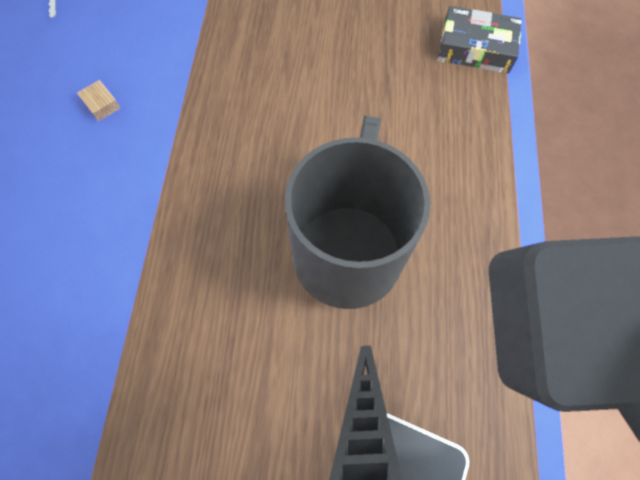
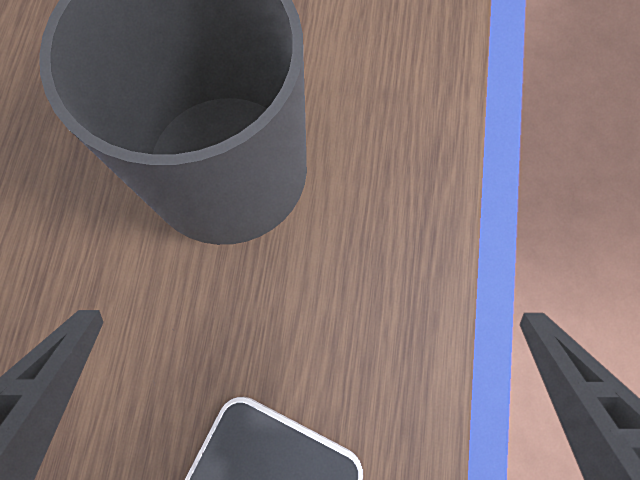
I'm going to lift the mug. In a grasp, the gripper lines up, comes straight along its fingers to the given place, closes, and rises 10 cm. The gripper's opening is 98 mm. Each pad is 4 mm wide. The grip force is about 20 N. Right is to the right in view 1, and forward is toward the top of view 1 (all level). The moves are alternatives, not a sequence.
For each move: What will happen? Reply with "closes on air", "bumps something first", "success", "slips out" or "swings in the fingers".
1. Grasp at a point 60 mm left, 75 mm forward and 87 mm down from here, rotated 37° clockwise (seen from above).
success
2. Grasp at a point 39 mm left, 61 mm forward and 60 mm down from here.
slips out
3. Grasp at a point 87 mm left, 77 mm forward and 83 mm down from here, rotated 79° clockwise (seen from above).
slips out
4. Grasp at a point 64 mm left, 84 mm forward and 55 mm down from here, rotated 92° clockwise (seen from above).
success
